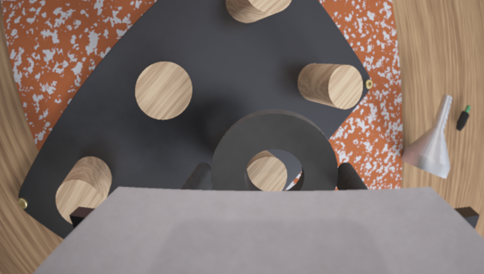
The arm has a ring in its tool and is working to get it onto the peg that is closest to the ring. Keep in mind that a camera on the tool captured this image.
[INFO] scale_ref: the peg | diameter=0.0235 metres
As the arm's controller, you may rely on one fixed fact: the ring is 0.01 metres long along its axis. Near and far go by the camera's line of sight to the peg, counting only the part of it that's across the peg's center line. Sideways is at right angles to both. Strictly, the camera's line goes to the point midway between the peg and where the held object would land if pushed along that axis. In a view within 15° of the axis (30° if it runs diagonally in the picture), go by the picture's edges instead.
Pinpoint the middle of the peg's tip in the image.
(265, 179)
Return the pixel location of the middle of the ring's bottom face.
(274, 168)
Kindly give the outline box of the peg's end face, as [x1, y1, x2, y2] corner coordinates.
[242, 156, 286, 201]
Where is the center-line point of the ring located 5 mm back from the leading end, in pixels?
(274, 172)
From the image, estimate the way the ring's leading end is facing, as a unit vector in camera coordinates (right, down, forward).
[0.00, -0.32, 0.95]
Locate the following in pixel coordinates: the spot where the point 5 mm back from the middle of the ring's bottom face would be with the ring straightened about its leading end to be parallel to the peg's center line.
(279, 172)
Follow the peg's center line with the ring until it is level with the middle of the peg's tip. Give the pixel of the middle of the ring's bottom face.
(265, 160)
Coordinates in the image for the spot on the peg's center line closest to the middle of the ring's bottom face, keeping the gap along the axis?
(274, 188)
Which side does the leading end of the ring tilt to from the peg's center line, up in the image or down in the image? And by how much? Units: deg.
Up, 18°
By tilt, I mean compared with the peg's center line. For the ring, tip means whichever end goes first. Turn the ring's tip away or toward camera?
toward
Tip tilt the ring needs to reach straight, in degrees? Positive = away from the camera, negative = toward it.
-17°
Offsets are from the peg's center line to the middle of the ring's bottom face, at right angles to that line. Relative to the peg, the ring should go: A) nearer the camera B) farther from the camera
B
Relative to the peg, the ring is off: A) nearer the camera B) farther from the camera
A
